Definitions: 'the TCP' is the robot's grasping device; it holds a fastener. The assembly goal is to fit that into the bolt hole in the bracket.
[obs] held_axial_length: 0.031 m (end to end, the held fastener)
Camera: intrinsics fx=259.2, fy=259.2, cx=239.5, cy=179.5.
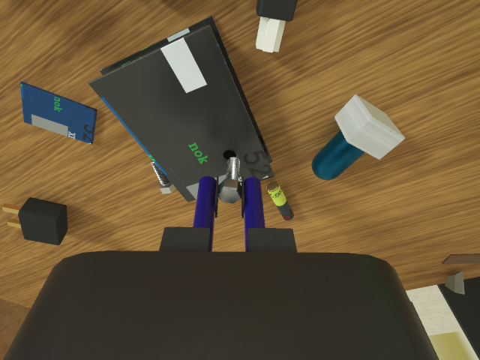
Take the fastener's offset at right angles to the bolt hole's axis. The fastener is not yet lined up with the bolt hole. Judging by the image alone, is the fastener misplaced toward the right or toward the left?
Toward the right
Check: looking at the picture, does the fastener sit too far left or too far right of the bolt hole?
Too far right
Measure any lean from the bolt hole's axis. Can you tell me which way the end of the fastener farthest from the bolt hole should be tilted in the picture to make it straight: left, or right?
Right
